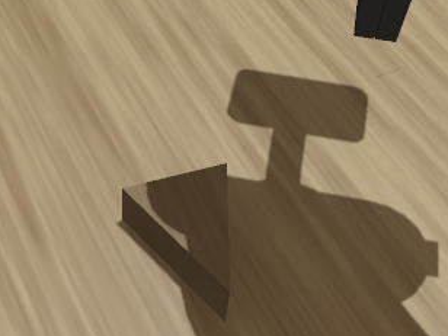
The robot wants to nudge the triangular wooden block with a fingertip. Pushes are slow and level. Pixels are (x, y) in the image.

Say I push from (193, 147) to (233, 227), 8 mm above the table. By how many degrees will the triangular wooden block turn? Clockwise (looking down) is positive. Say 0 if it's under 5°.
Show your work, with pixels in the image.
In the image, it goes mostly down.
The center of mass is at (190, 227).
The push's line passes right of the center of mass.
Pushing down, right of the center of mass, turns it clockwise.
Answer: 51
